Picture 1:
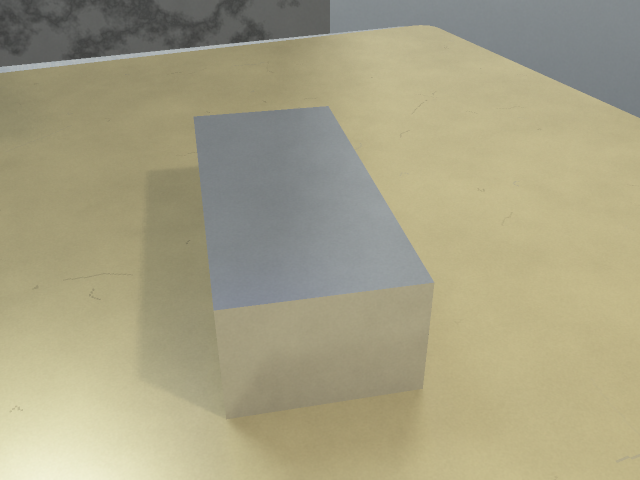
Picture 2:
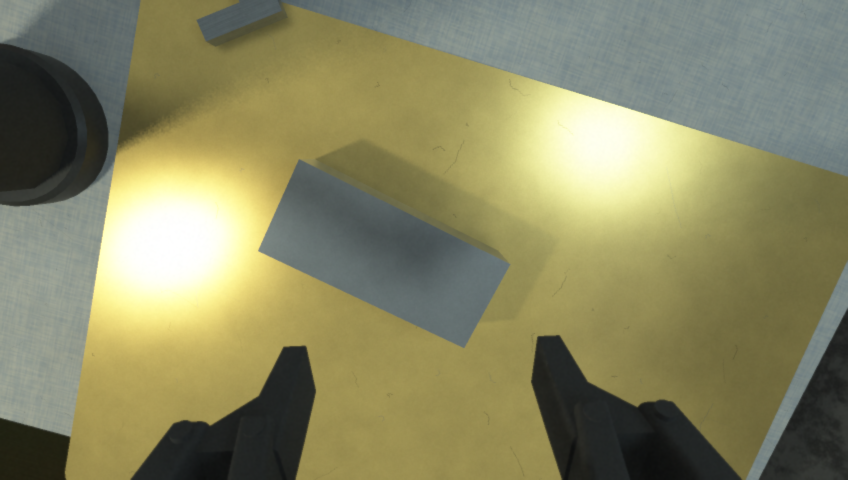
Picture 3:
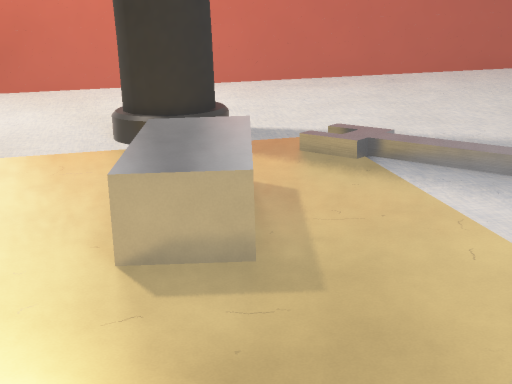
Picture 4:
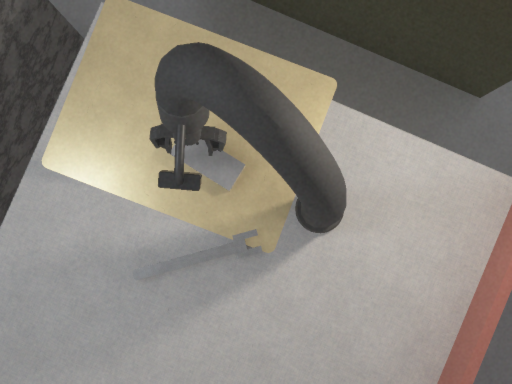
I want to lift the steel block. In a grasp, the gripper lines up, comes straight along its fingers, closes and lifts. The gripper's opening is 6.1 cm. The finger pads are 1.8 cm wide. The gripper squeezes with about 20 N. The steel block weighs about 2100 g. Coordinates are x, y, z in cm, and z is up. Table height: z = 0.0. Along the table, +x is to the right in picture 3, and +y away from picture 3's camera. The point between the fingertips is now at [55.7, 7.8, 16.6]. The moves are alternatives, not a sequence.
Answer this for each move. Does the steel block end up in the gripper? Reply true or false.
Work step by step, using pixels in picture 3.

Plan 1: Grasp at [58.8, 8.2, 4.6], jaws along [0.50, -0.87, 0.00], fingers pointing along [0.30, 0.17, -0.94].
Open fingertips: [240, 117] and [311, 135]
Their height above the table: 4.6 cm
Way in: clear.
Between the pads: nothing. They close 0.5 cm short of it.
Answer: false

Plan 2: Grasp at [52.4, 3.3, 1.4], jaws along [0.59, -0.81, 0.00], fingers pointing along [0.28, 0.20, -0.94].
Open fingertips: [86, 214] and [153, 251]
Their height above the table: 1.4 cm
Way in: clear.
The fingers overlap it by 2.3 cm from their tips.
They meet a corner or a slope.
That's too steep for friction to hold.
Answer: false
